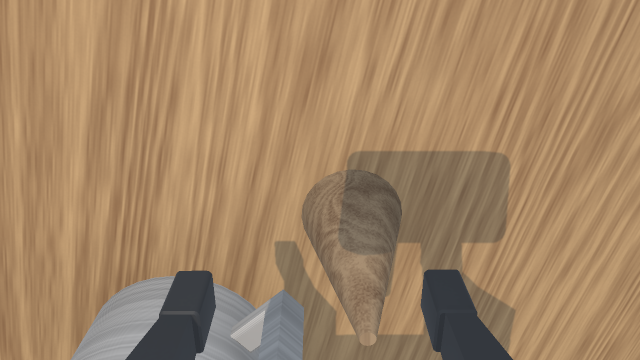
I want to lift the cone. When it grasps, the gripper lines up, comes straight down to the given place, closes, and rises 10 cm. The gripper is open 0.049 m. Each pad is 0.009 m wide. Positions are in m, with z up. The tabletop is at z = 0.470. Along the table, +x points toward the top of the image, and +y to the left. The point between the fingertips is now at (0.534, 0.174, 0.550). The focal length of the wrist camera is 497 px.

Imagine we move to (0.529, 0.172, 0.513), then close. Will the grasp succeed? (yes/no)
no

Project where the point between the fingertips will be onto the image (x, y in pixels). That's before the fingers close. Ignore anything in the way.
(325, 226)

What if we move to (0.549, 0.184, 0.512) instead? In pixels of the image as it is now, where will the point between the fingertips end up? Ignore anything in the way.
(282, 165)

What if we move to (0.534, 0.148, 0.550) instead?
(426, 288)

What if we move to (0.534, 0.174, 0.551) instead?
(318, 291)

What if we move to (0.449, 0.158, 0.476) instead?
(355, 339)

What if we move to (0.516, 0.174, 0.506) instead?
(318, 247)
